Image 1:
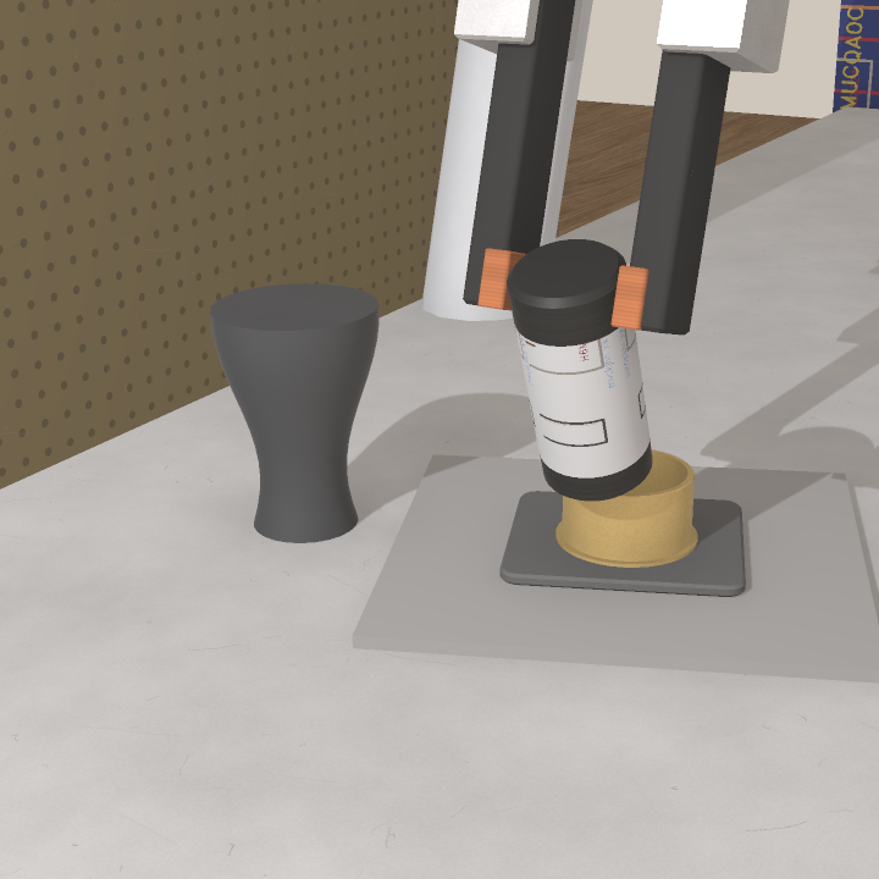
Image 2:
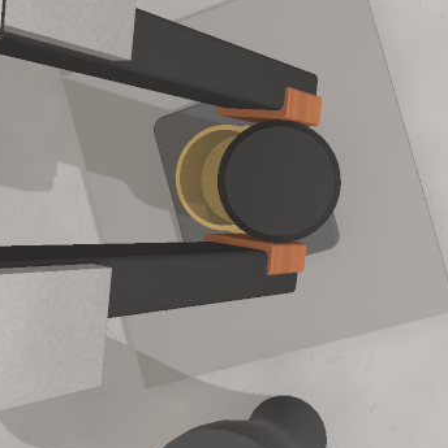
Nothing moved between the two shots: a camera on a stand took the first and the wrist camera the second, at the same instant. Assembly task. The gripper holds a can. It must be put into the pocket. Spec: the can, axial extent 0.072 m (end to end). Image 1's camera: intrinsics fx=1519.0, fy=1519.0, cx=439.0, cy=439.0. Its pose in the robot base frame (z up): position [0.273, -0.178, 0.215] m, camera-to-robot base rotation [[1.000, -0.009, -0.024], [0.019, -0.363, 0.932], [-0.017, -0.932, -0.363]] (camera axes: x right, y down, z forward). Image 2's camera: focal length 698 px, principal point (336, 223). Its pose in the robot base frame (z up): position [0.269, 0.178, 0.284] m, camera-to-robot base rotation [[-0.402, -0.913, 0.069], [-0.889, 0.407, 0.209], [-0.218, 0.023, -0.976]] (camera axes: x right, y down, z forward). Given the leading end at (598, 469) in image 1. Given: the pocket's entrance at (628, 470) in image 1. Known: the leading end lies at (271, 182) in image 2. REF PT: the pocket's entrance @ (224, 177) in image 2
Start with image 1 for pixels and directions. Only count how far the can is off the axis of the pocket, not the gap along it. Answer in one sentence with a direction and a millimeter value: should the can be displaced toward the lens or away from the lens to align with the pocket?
It should be displaced 20.1 mm away from the lens.
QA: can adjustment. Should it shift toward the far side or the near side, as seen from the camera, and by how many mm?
Far side, 20.1 mm
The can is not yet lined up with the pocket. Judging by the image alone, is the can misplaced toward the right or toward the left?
Toward the left
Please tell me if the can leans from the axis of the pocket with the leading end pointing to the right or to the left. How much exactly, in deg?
8 degrees right
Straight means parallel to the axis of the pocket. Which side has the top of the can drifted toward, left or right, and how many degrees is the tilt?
Left, 8°
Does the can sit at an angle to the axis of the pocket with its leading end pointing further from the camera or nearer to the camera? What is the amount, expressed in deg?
18 degrees further
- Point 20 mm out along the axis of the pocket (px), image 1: (630, 411)
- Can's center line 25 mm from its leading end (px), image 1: (587, 404)
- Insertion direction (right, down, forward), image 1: [0.02, 0.93, 0.36]
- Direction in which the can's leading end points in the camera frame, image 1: [0.19, 0.77, 0.61]
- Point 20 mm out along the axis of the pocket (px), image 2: (203, 175)
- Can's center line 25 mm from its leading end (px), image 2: (274, 182)
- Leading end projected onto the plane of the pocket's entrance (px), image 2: (278, 183)
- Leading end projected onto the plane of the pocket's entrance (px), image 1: (597, 494)
